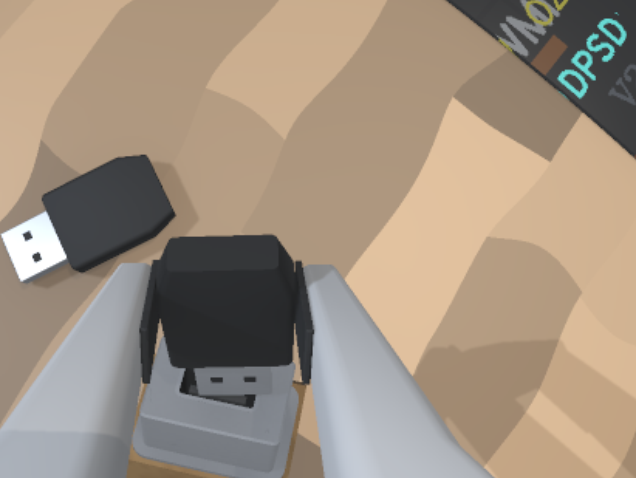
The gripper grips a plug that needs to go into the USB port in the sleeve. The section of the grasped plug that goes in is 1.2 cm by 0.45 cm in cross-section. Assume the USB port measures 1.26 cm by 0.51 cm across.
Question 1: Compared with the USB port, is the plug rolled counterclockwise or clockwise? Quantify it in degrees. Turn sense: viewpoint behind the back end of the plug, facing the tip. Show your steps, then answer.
Across its tip, its midline runs from (199, 384) to (271, 382)
Matched to the USB port, that would run from (199, 377) to (270, 389)
So it's rolled about 12° counterclockwise
Final answer: Counterclockwise, 12°

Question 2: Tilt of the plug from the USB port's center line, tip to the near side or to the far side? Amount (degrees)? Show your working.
Tip at (235, 383)
30 mm back along its center line: (225, 282)
If it were straight, that would be at (245, 284)
The difference has a component of 0.4 px to the far side
At about 6.16 px/mm, that's 0.4 / 6.16 = 0.1 mm
Its back end leans asin(0.1 / 30) = 0° that way
Final answer: 0°

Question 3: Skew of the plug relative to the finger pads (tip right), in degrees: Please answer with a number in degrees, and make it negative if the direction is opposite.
3

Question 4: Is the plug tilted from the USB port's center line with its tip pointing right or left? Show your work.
Tip at (235, 383)
30 mm back along its center line: (225, 282)
If it were straight, that would be at (245, 284)
The difference has a component of 20.4 px left
At about 7.39 px/mm, that's 20.4 / 7.39 = 2.8 mm
Its back end leans asin(2.8 / 30) = 5° that way, so its tip points right
Final answer: Right

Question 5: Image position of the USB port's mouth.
(219, 387)

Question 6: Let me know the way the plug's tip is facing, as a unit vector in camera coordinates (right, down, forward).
[0.06, 0.56, 0.83]

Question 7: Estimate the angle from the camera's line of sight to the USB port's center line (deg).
26°

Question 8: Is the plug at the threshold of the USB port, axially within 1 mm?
Yes

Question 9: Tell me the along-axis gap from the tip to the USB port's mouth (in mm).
0.7 mm

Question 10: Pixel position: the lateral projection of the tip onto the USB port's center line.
(219, 385)

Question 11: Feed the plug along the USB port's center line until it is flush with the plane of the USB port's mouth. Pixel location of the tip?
(234, 385)
